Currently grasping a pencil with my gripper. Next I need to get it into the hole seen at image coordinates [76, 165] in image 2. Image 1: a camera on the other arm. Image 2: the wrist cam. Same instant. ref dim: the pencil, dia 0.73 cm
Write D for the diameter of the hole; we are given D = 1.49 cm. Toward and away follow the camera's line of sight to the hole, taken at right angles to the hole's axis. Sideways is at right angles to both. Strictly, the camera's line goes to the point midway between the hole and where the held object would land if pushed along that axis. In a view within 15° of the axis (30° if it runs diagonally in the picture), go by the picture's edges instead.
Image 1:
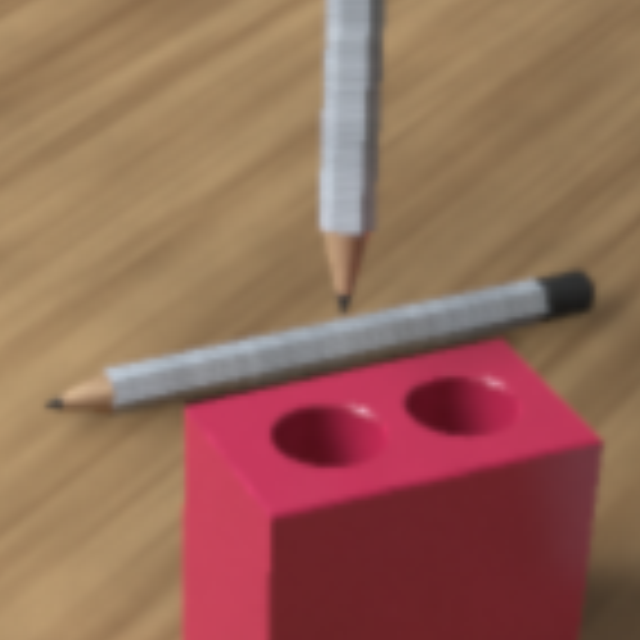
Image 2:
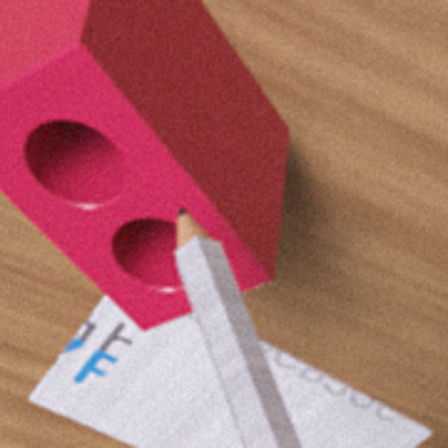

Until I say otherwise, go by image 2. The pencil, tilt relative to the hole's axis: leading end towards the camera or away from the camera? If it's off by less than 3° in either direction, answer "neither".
Away
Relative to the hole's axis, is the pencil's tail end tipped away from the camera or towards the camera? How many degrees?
Towards, 8.8°
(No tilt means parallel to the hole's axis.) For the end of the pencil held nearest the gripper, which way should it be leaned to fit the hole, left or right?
left
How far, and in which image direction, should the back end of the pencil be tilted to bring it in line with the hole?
19.0° to the left
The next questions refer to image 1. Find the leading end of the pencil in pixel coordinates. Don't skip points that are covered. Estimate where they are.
(343, 313)
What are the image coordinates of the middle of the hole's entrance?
(329, 435)
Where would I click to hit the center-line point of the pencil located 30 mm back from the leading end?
(353, 73)
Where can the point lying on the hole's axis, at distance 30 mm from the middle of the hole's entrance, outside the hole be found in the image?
(339, 219)
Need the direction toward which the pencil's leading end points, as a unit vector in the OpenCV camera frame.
[-0.02, 0.94, 0.35]
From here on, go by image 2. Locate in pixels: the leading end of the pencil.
(180, 209)
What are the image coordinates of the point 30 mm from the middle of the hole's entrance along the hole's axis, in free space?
(38, 313)
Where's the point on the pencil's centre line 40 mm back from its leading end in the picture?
(257, 407)
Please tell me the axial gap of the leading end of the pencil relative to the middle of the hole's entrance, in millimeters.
8 mm
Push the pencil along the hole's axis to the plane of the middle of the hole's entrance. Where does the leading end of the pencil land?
(187, 171)
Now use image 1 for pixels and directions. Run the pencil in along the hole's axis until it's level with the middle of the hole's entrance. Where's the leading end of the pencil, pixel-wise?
(340, 369)
